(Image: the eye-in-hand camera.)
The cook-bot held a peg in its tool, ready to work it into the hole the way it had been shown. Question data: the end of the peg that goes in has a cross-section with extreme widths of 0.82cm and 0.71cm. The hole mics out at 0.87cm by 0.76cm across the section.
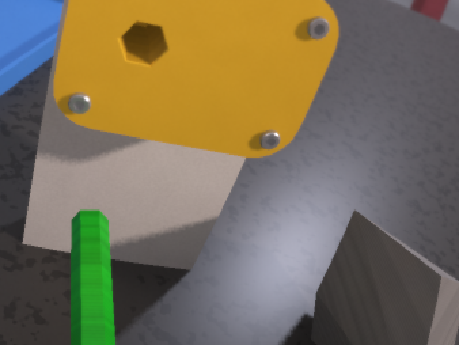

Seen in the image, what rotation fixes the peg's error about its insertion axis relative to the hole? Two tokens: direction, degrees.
clockwise 10
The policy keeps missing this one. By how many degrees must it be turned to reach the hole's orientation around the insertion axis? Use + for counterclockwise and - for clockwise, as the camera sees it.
-10°
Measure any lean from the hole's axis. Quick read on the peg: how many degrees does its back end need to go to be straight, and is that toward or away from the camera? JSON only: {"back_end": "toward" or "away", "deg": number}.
{"back_end": "toward", "deg": 6}
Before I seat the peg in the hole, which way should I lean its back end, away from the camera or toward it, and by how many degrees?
Toward the camera, by 6 degrees.
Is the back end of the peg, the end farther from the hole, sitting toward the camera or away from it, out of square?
Away from it
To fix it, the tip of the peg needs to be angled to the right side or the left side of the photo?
It needs to be angled to the right side.
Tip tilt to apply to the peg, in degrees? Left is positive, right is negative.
-4°
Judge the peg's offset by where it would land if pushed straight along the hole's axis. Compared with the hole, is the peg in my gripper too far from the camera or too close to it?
It's too far from the camera.
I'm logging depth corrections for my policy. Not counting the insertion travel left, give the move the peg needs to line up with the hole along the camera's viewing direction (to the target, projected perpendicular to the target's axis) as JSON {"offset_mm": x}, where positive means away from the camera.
{"offset_mm": -41.7}
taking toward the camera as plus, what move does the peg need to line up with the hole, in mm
+41.7 mm
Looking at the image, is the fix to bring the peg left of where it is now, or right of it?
The fix is to bring it right.
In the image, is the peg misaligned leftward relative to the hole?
Yes
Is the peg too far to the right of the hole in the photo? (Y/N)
N
